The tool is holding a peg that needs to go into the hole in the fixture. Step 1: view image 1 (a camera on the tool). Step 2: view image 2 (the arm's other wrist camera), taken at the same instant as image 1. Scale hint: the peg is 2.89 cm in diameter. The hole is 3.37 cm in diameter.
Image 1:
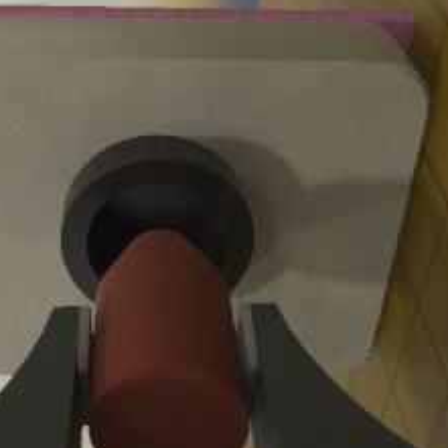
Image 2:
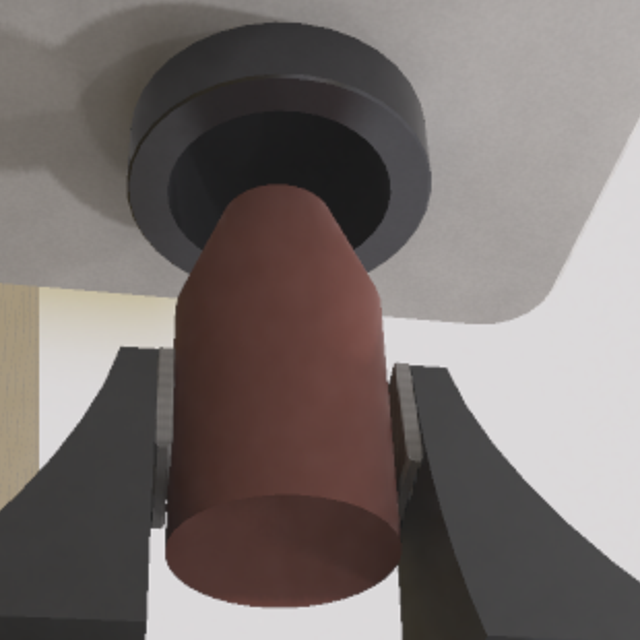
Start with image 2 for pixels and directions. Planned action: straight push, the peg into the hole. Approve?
Yes. It's lined up and straight, so slide it straight in.
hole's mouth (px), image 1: (157, 246)
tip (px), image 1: (160, 259)
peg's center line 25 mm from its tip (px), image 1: (163, 326)
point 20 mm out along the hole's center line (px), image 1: (160, 295)
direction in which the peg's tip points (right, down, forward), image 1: [-0.03, -0.62, 0.78]
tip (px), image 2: (276, 224)
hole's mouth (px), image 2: (279, 197)
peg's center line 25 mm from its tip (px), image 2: (279, 358)
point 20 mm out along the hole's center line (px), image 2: (281, 298)
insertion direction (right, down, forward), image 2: [-0.01, -0.82, 0.58]
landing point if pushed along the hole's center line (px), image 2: (276, 197)
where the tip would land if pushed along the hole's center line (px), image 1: (159, 246)
